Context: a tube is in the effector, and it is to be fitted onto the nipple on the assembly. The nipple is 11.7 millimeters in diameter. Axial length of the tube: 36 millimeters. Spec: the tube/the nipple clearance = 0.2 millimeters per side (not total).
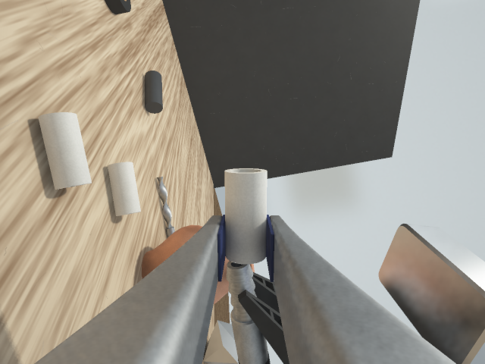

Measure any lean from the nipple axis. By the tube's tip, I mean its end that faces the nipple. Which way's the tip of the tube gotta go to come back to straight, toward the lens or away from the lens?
Away

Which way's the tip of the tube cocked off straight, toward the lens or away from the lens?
Toward

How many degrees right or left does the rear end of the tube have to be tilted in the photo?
9° left.

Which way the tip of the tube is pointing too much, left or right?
It points too much to the left.

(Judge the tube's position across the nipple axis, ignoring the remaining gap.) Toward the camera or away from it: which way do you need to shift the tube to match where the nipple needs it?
Away

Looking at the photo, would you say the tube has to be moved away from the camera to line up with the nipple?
Yes

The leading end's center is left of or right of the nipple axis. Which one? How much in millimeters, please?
3.8 mm right

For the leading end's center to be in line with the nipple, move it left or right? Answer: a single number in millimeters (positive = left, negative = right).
+3.8

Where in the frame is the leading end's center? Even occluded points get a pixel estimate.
(245, 256)

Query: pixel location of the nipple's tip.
(237, 263)

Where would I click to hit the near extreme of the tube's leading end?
(247, 264)

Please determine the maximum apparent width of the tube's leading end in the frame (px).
40

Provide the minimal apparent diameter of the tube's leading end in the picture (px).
16

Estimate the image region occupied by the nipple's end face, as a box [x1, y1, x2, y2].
[227, 257, 248, 269]

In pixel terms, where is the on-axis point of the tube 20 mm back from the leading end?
(245, 209)

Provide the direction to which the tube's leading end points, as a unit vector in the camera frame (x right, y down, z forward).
[0.00, 0.99, 0.17]

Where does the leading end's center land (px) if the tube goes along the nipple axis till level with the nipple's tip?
(247, 263)

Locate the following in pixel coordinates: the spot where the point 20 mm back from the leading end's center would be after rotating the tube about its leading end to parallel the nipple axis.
(238, 211)
